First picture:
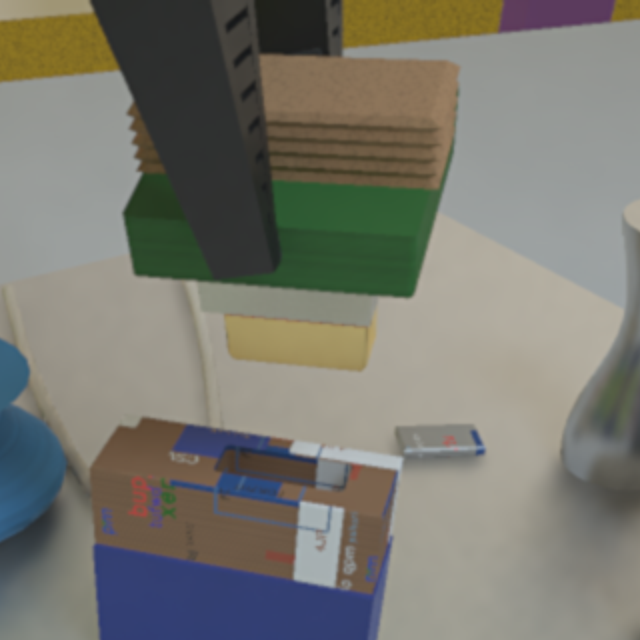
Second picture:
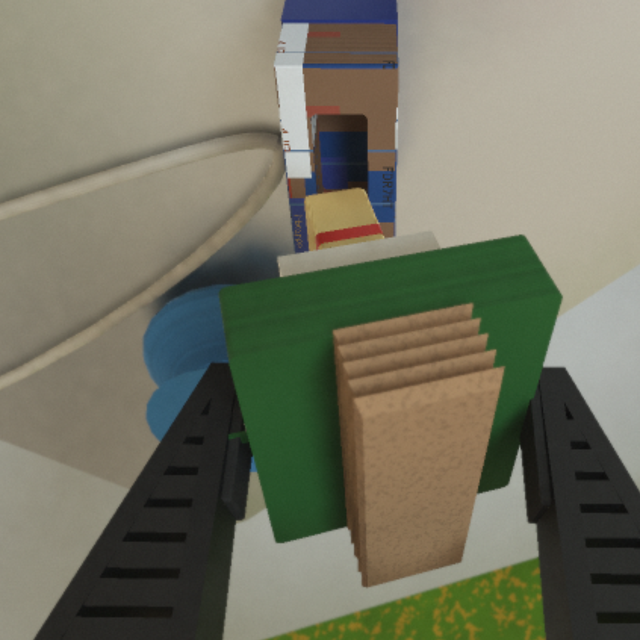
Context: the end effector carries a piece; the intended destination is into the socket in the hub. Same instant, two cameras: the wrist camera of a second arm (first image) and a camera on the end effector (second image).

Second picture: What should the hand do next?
Swing the piece's rear end 14.5 degrees left, pivoting on its tip. Move the piece 2.3 mm to the far side. Then guide it straight in.

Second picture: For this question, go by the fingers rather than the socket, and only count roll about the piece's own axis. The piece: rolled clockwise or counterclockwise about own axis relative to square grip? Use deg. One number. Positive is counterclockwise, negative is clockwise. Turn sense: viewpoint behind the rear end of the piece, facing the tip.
-0.2
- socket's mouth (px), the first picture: x=283, y=467
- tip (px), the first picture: x=302, y=348
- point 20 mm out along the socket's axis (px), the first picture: x=288, y=387
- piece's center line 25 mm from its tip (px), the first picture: x=297, y=243
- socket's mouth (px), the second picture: x=341, y=176
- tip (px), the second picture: x=336, y=250
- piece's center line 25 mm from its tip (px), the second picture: x=368, y=346
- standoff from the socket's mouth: 29.3 mm
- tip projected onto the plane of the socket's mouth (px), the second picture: x=341, y=167
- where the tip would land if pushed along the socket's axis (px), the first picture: x=293, y=469
